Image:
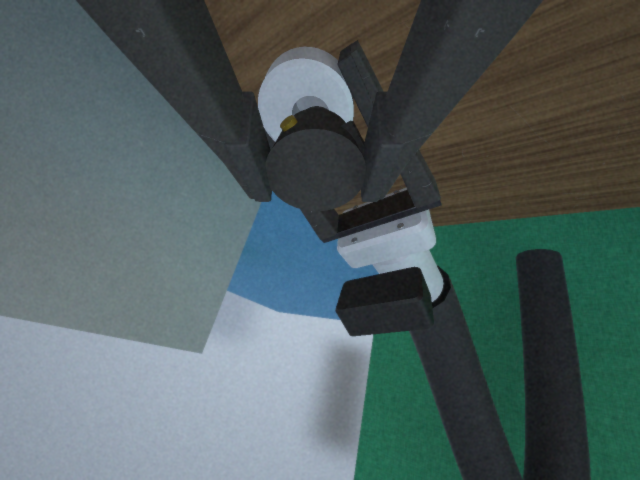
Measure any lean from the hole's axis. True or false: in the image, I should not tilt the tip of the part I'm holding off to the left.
True
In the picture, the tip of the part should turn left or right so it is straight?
right
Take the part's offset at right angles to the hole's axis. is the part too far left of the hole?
no
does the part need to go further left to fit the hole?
yes
